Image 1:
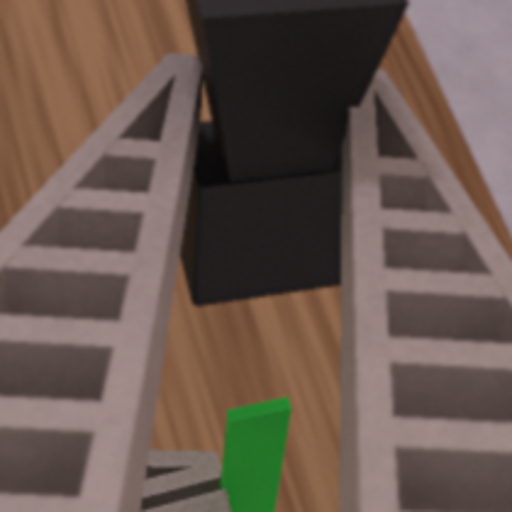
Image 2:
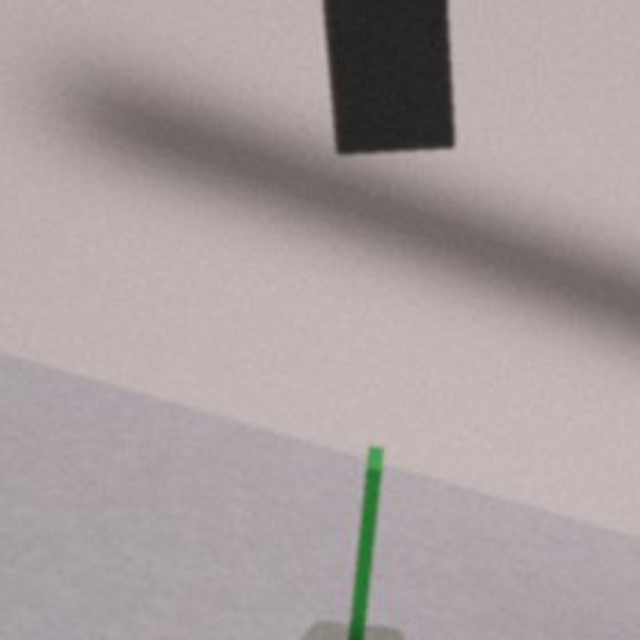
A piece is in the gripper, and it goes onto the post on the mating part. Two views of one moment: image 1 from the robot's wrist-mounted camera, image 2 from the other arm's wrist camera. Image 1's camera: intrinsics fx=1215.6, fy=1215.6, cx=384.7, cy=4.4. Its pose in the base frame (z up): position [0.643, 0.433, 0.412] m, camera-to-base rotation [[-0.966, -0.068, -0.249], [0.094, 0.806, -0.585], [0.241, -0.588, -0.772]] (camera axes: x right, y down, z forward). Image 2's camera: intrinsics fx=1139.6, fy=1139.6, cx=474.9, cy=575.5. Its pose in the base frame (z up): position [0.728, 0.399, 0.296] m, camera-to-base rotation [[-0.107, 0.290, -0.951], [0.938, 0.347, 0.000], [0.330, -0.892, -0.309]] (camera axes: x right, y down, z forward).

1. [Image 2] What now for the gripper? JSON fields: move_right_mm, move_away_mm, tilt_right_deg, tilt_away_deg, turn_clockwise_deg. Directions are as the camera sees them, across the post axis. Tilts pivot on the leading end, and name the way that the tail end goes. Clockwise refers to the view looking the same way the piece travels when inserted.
{"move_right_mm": 0.8, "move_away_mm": 1.7, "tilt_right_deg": 11, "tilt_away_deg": -2, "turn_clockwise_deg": -1}
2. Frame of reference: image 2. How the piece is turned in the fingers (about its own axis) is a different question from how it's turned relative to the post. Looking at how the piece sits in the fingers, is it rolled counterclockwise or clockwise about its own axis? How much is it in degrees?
counterclockwise, 16°
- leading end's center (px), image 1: (260, 263)
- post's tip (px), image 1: (259, 409)
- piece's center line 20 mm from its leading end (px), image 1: (272, 107)
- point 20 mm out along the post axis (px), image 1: (271, 313)
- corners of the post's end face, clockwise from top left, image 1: (227, 409), (288, 396), (291, 408), (230, 422)
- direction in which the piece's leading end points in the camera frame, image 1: [-0.11, 0.85, 0.52]
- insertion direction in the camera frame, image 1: [-0.14, 0.73, 0.66]
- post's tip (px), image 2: (375, 457)
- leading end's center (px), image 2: (398, 151)
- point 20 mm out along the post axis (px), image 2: (397, 250)
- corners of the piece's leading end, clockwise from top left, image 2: (334, 156), (348, 153), (454, 147), (456, 149)
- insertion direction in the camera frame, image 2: [-0.13, 0.91, 0.38]
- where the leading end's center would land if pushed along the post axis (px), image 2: (367, 461)
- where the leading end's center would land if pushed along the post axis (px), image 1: (244, 406)
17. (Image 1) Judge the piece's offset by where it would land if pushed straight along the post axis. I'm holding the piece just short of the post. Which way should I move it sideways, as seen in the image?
Right.
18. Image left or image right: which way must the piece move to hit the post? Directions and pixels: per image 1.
Image right
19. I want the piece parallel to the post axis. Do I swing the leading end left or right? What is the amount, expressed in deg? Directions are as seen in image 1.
left, 1°
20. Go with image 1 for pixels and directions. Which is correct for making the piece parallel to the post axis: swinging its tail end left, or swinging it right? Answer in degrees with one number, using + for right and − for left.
+1
